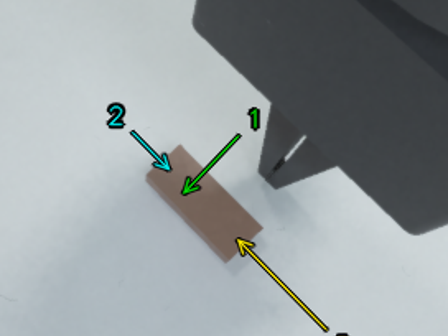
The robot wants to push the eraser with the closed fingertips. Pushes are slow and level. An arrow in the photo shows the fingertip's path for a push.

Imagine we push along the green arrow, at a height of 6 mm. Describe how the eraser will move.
It slides, and turns counterclockwise by about 25° (seen from above).
